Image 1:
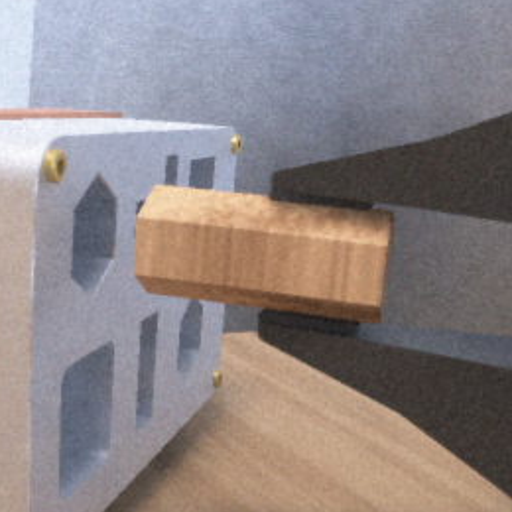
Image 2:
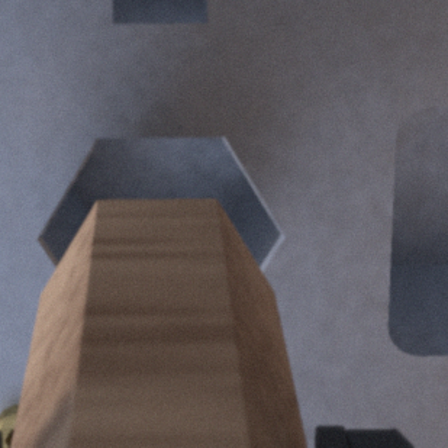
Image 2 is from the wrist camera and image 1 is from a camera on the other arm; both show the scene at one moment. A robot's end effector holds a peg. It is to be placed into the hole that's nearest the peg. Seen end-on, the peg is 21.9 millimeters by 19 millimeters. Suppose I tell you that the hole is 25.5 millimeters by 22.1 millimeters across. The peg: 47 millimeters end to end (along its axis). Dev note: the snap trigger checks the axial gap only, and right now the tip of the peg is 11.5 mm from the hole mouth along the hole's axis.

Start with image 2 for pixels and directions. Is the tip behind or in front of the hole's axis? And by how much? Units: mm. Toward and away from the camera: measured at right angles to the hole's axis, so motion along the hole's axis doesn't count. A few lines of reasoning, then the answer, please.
Image 2: tip at (157, 292), hole at (161, 238)
Image 1: tip at (151, 239), hole at (95, 236)
Let g be the gap along the axis, d the offset away from image 2's camera, and s the offset to the right in image 2
s ≈ -0.4 mm
In image 2 it looks 4.8 mm out along the axis: 0.5 g + 0.87 d = 4.8
In image 1 it looks 11.1 mm out along the axis: 0.93 g - 0.37 d + 0.06 s = 11.1
Solving: g = 11.5 mm, d = -1.1 mm
So: In front, 1.1 mm

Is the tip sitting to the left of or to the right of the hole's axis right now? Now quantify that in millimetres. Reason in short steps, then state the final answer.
Tip at (157, 292), hole at (161, 238)
Gap along the axis ≈ 11.5 mm
Pushed straight in, it lands at (157, 228)
Its miss has a component of 3.9 px to the left
Scale that way ≈ 9.45 px/mm
Offset = 3.9 / 9.45 = 0.4 mm
So: Left, 0.4 mm
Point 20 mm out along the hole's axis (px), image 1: (190, 246)
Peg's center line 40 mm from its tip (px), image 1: (351, 263)
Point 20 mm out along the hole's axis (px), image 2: (163, 361)
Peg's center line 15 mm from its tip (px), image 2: (158, 404)
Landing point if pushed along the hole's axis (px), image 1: (97, 233)
